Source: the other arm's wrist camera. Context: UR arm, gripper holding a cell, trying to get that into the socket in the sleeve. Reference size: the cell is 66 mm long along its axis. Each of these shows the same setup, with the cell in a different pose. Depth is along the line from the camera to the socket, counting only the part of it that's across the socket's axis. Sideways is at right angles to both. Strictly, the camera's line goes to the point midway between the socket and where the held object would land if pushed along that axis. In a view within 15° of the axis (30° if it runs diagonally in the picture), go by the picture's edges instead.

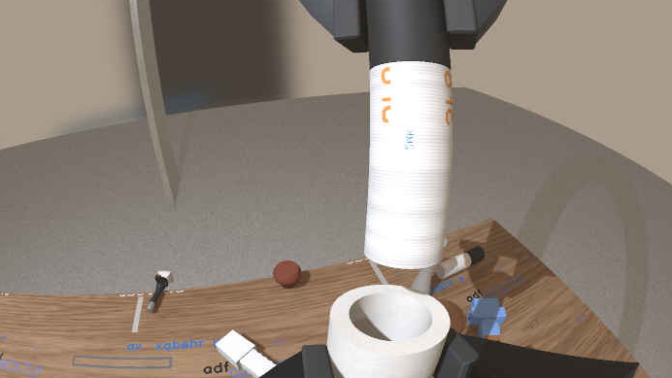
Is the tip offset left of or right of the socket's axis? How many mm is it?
Right, 0.4 mm
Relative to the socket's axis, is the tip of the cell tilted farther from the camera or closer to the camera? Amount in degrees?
Closer, 3°
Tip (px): (402, 254)

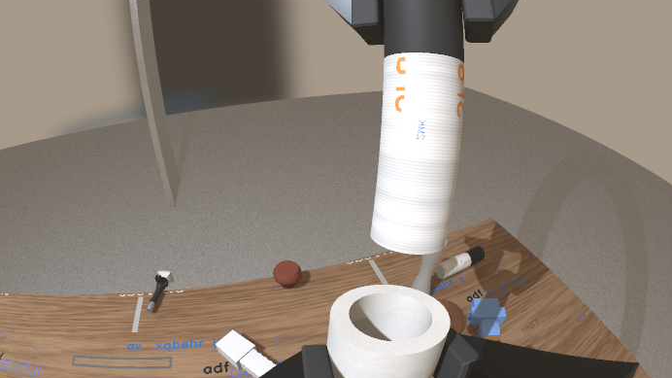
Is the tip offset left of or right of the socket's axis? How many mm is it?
Right, 1.0 mm
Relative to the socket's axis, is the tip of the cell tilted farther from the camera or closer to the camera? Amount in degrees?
0°
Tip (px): (407, 239)

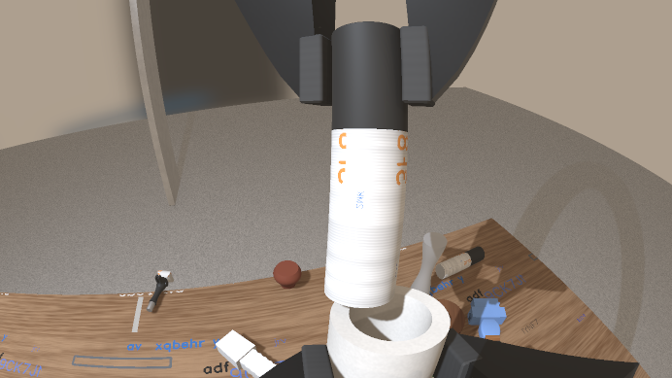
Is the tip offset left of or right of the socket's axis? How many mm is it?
Left, 8.9 mm
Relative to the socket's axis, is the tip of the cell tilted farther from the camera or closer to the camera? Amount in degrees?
Closer, 5°
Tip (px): (359, 292)

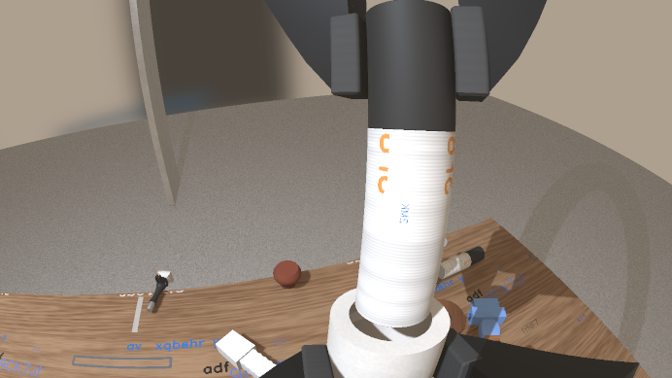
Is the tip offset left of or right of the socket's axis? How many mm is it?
0.0 mm
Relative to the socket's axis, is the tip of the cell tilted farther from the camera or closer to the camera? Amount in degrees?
0°
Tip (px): (392, 305)

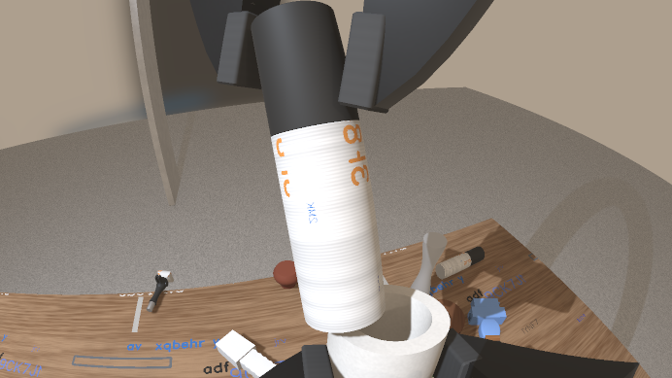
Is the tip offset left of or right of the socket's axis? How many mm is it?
Left, 10.8 mm
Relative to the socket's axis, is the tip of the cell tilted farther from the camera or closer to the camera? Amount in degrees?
Closer, 3°
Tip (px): (345, 311)

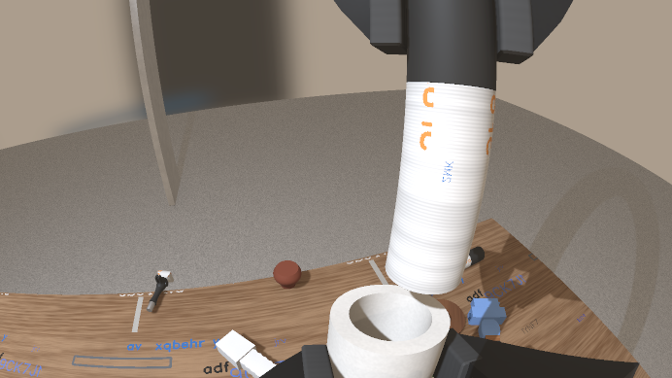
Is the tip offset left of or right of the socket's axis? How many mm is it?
Right, 5.7 mm
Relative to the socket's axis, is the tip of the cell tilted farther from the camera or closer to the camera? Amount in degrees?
Farther, 5°
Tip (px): (423, 272)

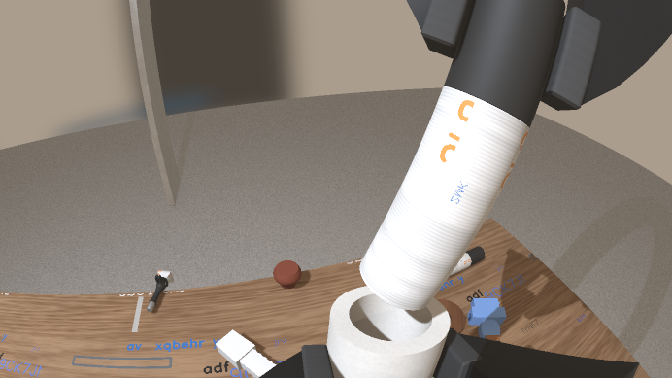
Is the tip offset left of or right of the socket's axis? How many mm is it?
Left, 0.3 mm
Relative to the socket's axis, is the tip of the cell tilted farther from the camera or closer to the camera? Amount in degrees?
Farther, 5°
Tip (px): (395, 281)

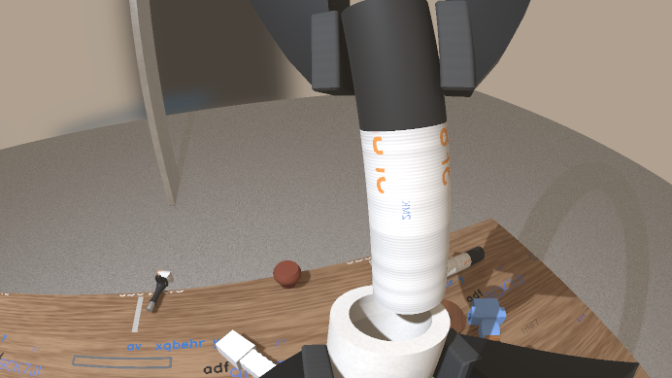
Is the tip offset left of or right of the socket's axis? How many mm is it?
Right, 3.3 mm
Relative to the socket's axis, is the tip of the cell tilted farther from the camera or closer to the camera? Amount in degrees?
Farther, 7°
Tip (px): (409, 291)
